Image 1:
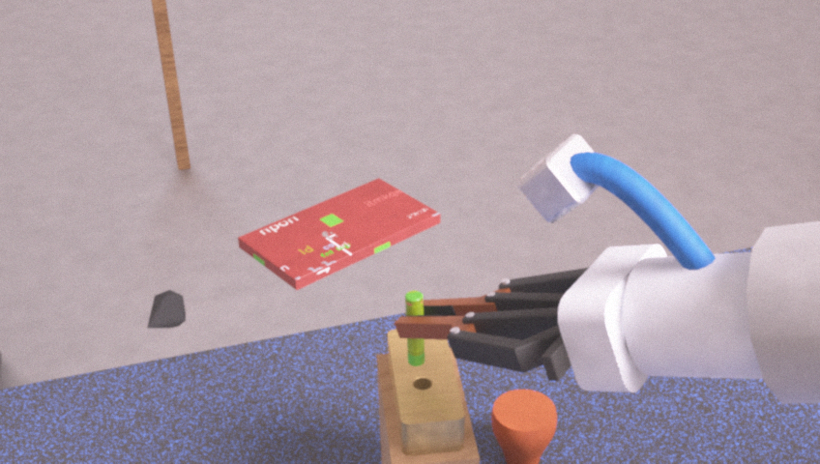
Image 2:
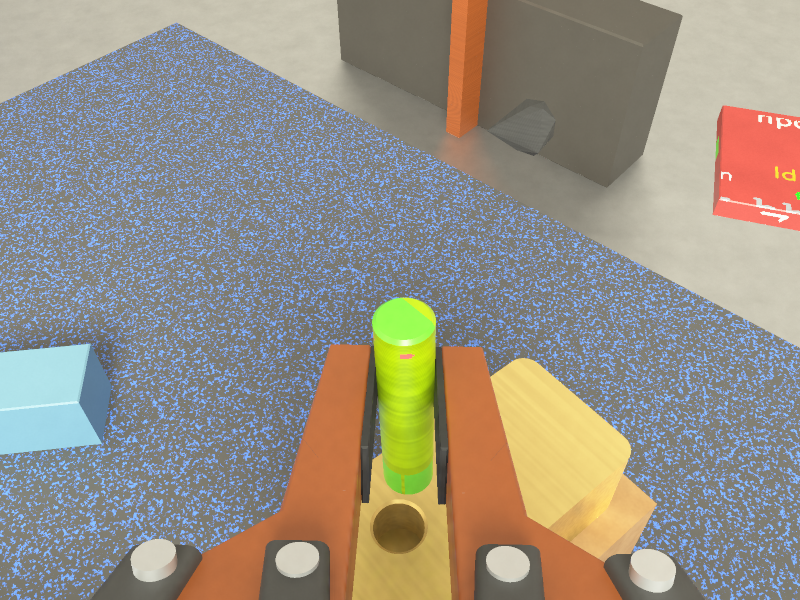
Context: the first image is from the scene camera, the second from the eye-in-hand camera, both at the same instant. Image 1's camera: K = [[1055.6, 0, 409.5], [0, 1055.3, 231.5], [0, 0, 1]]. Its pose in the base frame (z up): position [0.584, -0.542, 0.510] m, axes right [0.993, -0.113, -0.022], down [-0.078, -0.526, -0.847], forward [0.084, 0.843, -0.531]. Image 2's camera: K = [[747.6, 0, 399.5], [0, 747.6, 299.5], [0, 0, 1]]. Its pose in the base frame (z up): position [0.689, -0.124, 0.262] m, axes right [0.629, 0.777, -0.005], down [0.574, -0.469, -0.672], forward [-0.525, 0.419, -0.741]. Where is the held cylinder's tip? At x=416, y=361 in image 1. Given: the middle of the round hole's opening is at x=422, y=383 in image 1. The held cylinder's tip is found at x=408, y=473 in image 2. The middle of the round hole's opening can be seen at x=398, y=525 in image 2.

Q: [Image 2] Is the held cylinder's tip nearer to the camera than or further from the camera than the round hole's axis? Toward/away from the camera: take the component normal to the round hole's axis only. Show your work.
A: Image 2: tip at x=408, y=473, round hole at x=398, y=525
Image 1: tip at x=416, y=361, round hole at x=422, y=383
Let g be the gap along the axis, d the offset away from image 2's camera, and s the offset to the right in image 2
s ≈ 1.9 mm
In image 2 it looks 9.8 mm out along the axis: 0.43 g + 0.9 d - 0.01 s = 9.8
In image 1 it looks 12.1 mm out along the axis: 0.76 g + 0.35 d + 0.54 s = 12.1
Solving: g = 12.2 mm, d = 5.1 mm
=> further
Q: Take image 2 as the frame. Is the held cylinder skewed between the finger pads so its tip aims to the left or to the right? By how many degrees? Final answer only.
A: right, 2°
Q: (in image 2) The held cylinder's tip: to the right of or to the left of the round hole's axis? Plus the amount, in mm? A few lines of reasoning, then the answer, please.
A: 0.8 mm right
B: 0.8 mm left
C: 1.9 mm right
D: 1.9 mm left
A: Tip at x=408, y=473, round hole at x=398, y=525
Gap along the axis ≈ 12.1 mm
Pushed straight in, it lands at x=408, y=502
Its miss has a component of 9.4 px to the right
Scale that way ≈ 4.85 px/mm
Offset = 9.4 / 4.85 = 1.9 mm
=> C
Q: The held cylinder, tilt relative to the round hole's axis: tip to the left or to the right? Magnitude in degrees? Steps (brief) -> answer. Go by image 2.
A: Tip at x=408, y=473
30 mm back along its center line: x=405, y=383
If it were straight, that would be at x=408, y=383
The difference has a component of 3.0 px to the left
At about 6.0 px/mm, that's 3.0 / 6.0 = 0.5 mm
Its rear end leans asin(0.5 / 30) = 1° that way, so its tip points to the right
=> right, 1°
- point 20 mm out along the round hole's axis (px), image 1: x=422, y=355
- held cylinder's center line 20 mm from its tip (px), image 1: x=415, y=333
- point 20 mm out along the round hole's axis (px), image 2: x=398, y=477
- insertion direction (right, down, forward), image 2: [0.01, 0.67, 0.74]
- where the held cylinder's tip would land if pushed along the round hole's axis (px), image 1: x=416, y=378
